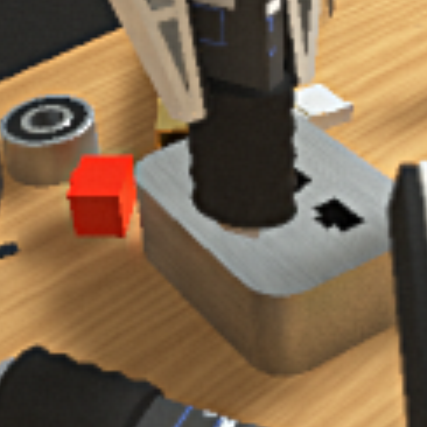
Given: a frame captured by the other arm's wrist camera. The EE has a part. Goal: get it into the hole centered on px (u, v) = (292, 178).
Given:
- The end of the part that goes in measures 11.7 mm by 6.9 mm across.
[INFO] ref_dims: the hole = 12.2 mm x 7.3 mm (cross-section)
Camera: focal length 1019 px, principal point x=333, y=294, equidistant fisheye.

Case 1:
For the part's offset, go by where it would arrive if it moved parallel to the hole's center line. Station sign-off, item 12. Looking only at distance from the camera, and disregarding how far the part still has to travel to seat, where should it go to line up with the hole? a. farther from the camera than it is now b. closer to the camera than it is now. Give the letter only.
a
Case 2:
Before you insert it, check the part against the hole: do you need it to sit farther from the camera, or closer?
Farther
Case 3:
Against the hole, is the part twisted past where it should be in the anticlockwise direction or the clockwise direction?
anticlockwise
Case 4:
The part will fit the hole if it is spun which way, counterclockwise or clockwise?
clockwise
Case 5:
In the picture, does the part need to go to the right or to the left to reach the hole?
It needs to go to the right.
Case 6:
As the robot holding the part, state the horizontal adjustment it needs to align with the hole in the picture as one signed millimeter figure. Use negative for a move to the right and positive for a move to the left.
-12 mm
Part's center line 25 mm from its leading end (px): x=240, y=136
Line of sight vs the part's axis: 52 degrees
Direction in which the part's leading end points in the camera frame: [-0.01, 0.75, 0.66]
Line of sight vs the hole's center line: 55 degrees
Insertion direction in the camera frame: [-0.01, 0.75, 0.66]
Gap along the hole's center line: 7 mm
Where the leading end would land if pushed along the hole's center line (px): x=246, y=253
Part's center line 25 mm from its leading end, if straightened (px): x=240, y=136
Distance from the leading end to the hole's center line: 32 mm
